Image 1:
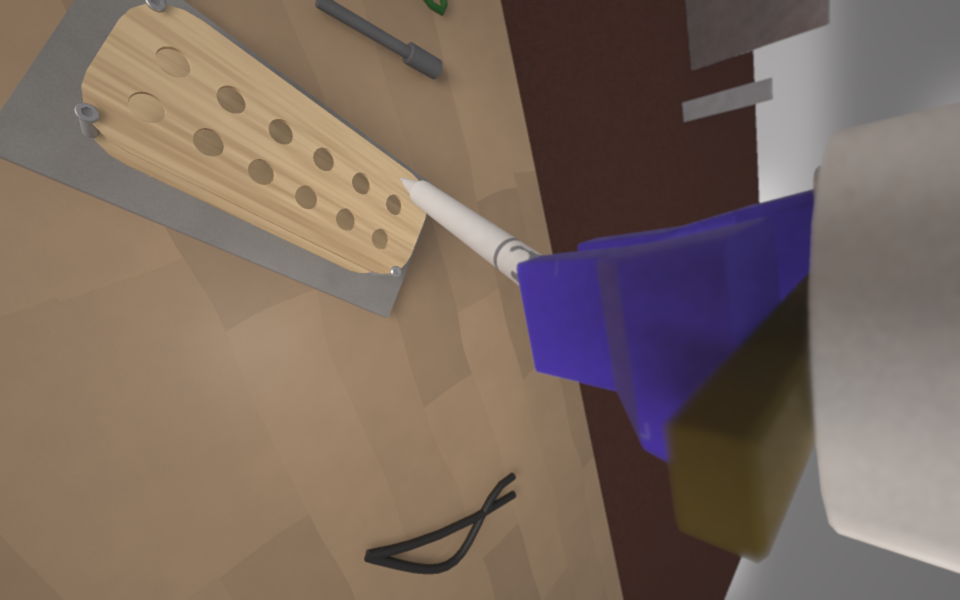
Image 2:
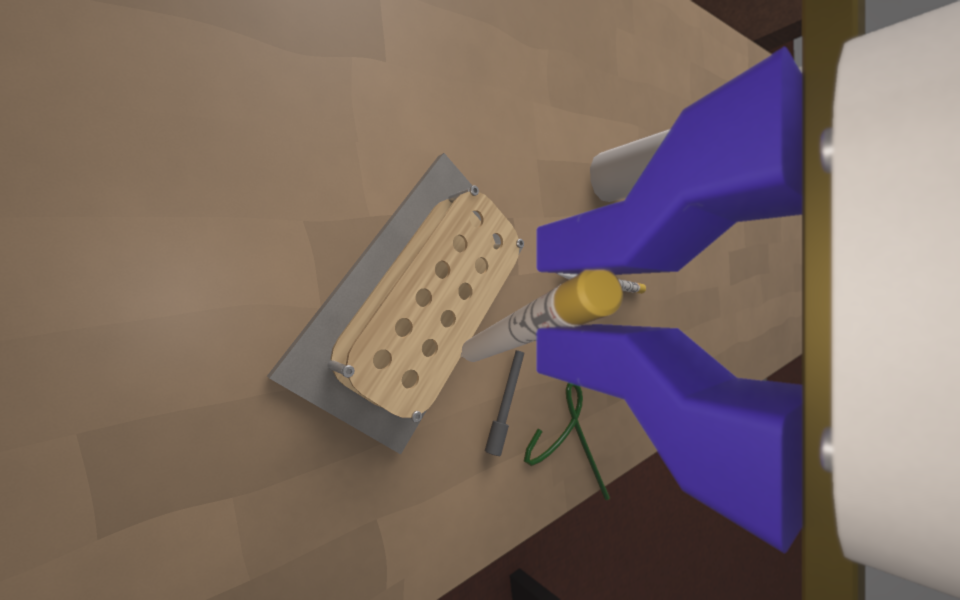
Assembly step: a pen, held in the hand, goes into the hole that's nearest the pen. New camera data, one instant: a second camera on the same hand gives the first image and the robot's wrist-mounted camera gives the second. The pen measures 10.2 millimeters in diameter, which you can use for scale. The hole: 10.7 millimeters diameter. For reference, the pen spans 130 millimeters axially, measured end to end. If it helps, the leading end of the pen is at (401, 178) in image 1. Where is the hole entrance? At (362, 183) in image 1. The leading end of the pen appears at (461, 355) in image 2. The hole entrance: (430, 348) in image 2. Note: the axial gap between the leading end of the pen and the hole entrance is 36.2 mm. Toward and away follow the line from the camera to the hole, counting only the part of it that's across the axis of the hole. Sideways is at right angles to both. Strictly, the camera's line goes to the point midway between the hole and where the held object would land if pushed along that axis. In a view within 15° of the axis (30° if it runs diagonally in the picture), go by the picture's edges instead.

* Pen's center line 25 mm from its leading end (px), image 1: (423, 194)
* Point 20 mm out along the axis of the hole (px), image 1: (381, 177)
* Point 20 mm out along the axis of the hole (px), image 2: (449, 351)
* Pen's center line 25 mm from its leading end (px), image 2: (473, 349)
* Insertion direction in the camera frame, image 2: [-0.61, 0.00, 0.79]
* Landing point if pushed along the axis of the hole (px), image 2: (425, 348)
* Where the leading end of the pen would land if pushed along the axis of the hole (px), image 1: (363, 190)
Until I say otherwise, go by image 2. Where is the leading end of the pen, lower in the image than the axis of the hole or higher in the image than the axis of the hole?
Lower
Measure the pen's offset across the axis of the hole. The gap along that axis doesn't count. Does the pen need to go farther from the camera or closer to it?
Farther from the camera, by 3.1 mm.
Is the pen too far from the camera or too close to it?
Too close to the camera, by 3.1 mm.
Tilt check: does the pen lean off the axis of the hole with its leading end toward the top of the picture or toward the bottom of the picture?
Down
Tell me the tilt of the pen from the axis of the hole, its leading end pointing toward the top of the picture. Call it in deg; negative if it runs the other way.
-8
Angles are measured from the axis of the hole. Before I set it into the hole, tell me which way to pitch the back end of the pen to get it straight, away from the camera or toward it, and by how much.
Away from the camera by 24°
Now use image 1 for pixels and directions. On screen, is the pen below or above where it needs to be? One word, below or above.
below
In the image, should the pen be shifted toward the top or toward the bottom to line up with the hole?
Toward the top
